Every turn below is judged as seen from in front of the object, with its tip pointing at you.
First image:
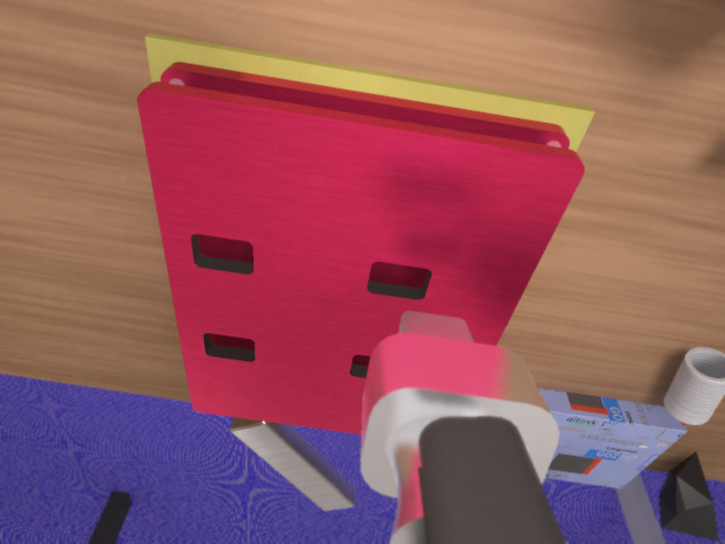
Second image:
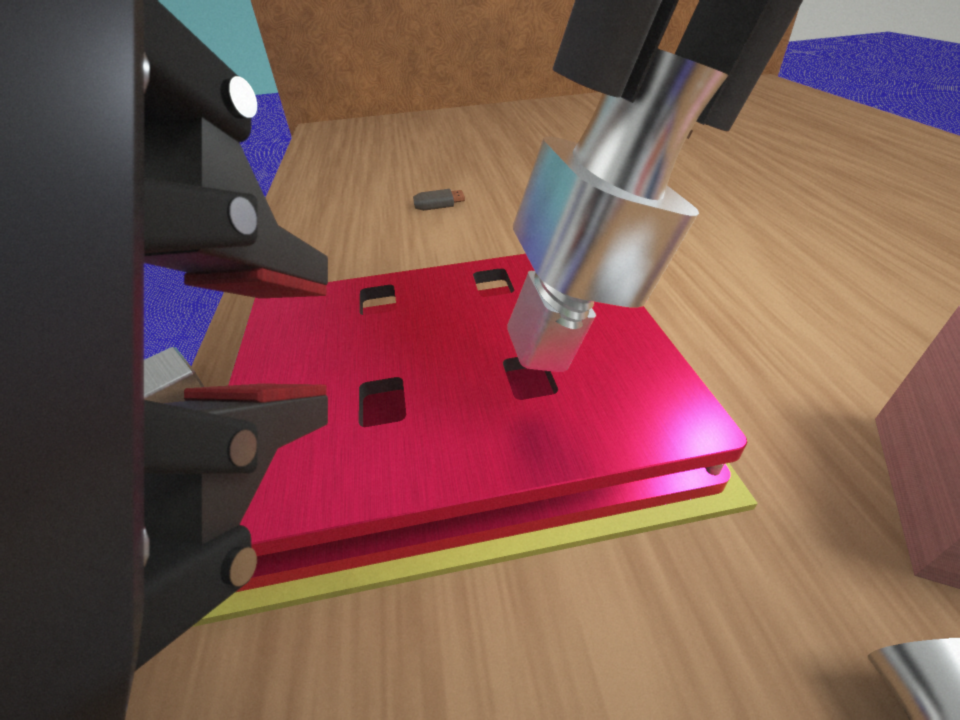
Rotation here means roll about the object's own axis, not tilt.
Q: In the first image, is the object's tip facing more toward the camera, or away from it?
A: Away
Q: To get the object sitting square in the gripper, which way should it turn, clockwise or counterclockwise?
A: Clockwise
